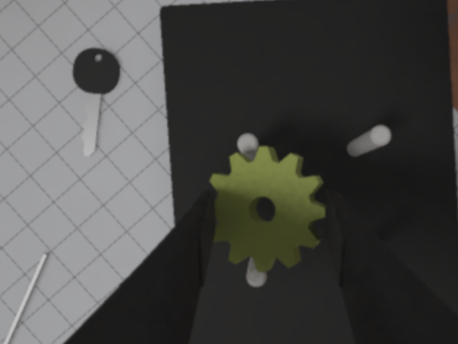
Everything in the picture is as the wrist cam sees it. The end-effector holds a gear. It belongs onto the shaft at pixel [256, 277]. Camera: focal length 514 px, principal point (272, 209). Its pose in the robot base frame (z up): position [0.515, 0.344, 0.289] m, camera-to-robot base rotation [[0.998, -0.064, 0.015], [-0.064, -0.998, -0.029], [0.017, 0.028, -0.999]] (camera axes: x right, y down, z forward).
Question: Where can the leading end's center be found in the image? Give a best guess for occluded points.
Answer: (268, 208)

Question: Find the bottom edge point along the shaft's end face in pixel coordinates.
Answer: (256, 284)

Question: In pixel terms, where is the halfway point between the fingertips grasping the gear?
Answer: (270, 210)

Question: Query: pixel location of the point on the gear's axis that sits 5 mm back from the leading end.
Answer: (265, 209)

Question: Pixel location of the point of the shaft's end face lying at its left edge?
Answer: (249, 277)

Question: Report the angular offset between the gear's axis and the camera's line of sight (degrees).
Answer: 16

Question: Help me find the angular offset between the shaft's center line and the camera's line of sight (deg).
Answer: 9

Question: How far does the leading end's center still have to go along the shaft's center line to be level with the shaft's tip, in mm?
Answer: Hard to tell from nearly end-on: about 0 to 15 mm. A side view would settle it.

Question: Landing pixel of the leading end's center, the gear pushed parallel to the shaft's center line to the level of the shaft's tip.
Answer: (268, 207)

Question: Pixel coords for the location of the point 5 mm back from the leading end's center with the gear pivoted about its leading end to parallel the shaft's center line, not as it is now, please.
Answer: (269, 208)

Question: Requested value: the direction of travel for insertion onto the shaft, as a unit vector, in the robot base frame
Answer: [0.00, 0.00, -1.00]

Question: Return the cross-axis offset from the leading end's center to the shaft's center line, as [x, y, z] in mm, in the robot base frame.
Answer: [-6.6, -26.7, 0.0]

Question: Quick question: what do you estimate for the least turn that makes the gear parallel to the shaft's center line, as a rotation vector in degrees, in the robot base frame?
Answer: [-1, 16, 0]

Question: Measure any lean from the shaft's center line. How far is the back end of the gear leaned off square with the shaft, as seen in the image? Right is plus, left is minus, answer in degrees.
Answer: -16°

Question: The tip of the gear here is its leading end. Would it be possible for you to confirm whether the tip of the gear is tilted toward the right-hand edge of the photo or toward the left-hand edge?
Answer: It is tilted toward the right-hand edge.

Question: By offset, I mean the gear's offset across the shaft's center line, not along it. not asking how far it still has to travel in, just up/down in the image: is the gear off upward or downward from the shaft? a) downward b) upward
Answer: b

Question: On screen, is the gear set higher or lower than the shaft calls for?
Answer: higher

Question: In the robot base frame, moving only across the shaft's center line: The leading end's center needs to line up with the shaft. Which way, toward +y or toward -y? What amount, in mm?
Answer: 27 mm -y

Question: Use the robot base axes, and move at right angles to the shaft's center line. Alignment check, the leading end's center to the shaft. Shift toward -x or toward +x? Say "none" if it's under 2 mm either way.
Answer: -x

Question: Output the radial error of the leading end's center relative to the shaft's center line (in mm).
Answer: 28
